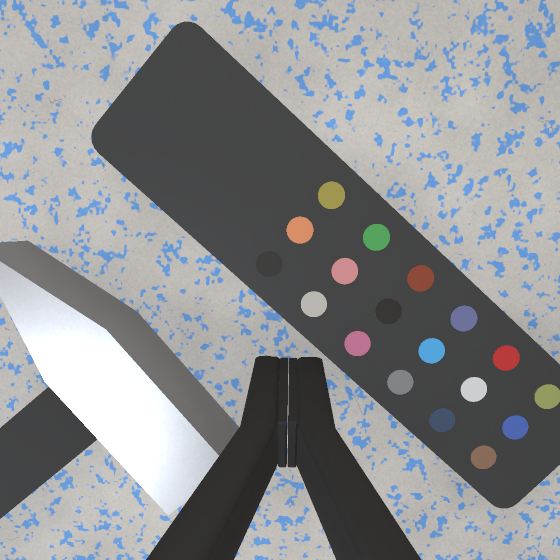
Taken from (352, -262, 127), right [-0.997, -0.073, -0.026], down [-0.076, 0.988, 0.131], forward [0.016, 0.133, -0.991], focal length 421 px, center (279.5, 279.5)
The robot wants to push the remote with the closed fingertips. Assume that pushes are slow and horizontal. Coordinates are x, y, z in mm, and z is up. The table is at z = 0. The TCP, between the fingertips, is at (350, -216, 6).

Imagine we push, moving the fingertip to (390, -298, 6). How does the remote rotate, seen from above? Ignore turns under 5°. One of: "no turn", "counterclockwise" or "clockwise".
clockwise

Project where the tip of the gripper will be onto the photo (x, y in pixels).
(166, 80)

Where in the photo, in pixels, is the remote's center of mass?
(351, 277)

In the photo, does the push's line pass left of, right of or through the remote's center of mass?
Left of it
